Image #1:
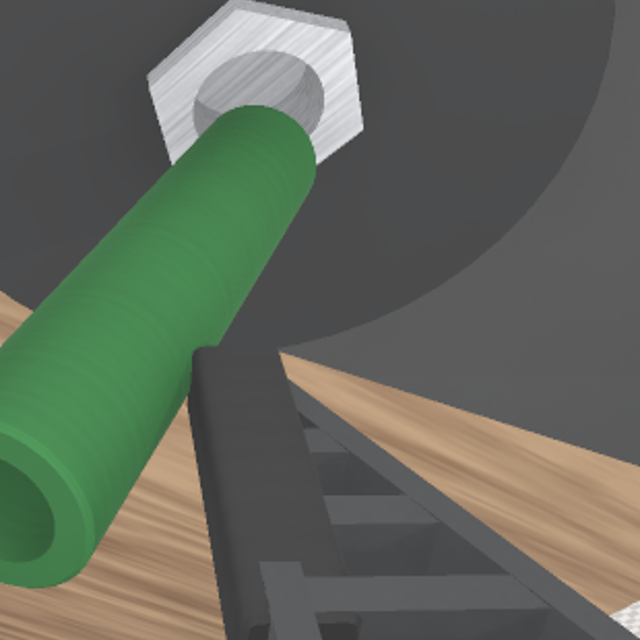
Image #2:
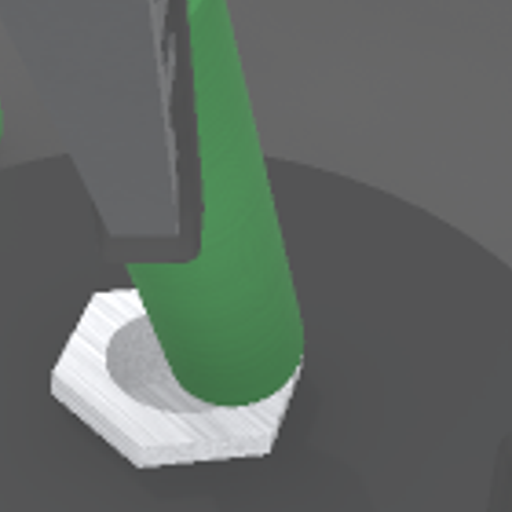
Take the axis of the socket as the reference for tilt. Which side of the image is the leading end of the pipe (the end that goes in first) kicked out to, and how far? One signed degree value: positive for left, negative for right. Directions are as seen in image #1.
-19°
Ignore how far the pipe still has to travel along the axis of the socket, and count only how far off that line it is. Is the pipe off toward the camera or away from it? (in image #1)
away
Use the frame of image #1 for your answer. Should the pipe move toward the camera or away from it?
toward
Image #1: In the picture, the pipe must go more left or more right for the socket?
More right
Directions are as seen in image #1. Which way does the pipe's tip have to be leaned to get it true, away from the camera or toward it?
Toward
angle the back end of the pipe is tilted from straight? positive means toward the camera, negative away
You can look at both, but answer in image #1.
+21°
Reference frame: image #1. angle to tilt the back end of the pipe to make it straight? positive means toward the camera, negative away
-21°
